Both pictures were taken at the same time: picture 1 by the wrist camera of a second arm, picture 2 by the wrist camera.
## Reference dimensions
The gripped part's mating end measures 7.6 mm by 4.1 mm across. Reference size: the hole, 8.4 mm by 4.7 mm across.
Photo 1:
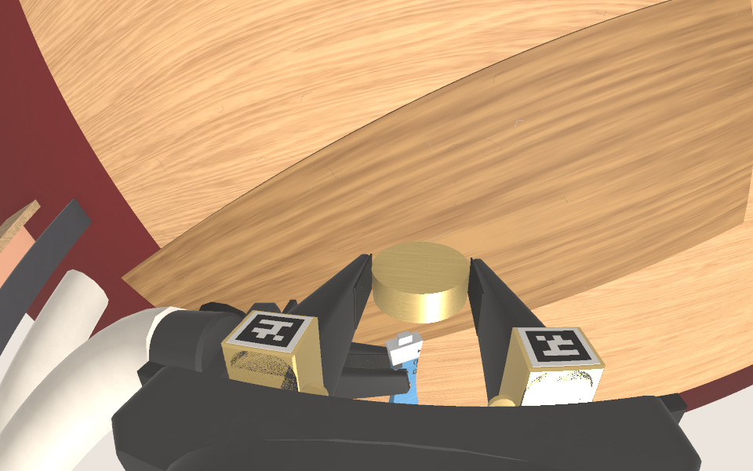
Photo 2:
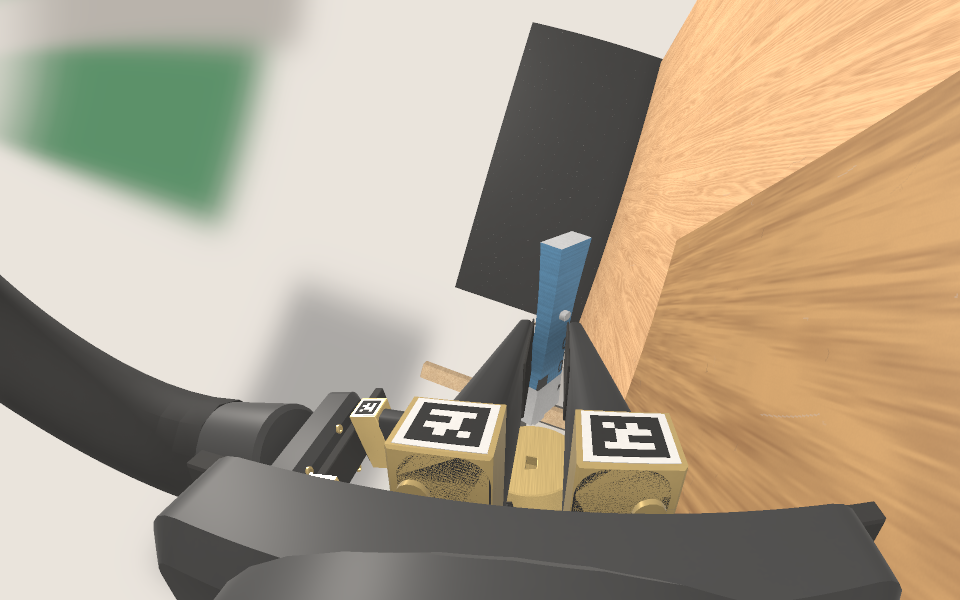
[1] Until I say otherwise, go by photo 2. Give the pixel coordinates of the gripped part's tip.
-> (535, 419)
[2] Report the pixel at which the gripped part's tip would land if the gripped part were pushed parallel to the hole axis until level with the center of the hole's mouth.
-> (531, 470)
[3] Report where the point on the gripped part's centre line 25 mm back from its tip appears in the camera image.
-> (545, 366)
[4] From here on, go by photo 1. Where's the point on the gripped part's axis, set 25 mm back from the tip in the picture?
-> (403, 362)
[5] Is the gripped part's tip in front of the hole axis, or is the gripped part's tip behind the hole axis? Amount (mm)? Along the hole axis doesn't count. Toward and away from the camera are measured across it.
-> behind, 0.9 mm
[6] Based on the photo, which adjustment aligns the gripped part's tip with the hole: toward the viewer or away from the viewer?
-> toward
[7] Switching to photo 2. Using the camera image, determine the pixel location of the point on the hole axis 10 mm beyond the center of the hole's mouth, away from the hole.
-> (532, 445)
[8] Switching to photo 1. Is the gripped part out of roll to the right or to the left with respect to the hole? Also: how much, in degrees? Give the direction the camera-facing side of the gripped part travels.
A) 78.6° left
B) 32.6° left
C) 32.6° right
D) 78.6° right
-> C
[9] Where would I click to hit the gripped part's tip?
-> (404, 334)
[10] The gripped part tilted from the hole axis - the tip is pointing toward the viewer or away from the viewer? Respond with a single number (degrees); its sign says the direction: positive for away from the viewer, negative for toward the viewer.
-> -6.0
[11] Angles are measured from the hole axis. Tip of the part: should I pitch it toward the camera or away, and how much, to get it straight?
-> Away, 6.0°
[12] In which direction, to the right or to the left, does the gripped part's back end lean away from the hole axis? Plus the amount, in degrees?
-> left, 0.3°
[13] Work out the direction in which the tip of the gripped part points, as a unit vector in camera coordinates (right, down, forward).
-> [-0.05, -0.84, -0.54]
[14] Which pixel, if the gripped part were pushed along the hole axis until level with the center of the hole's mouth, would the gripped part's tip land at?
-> (404, 291)
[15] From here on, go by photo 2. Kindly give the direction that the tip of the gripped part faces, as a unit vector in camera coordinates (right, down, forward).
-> [-0.08, 0.89, 0.44]
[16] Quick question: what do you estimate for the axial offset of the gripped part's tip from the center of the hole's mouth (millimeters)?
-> 28.3 mm
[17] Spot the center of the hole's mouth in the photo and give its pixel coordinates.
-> (531, 462)
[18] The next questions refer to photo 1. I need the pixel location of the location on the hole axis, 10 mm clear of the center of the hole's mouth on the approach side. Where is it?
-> (413, 308)
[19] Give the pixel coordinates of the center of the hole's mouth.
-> (414, 292)
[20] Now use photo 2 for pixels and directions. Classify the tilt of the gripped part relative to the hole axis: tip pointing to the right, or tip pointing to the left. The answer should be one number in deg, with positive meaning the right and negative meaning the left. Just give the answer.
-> -5.9
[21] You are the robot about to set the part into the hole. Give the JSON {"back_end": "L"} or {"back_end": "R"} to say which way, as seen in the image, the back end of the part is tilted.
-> {"back_end": "R"}
